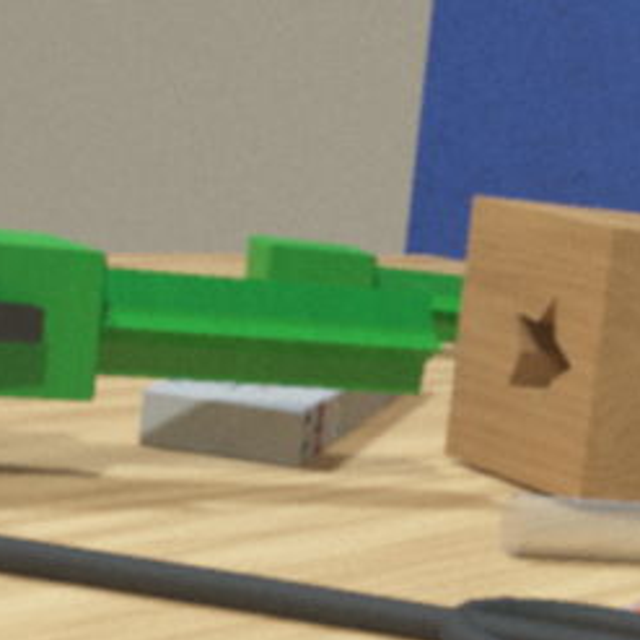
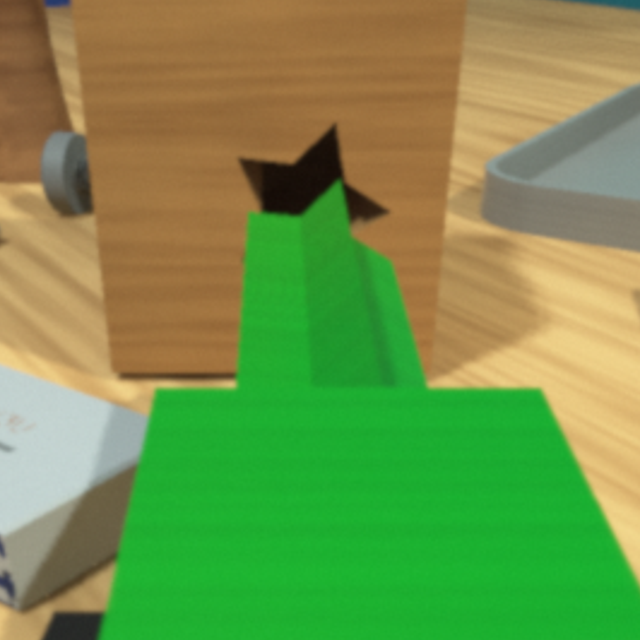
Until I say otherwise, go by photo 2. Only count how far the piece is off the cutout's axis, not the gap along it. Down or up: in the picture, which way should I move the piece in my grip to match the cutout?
down
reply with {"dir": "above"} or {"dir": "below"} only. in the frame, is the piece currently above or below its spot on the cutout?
{"dir": "above"}
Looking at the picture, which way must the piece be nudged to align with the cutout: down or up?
Down
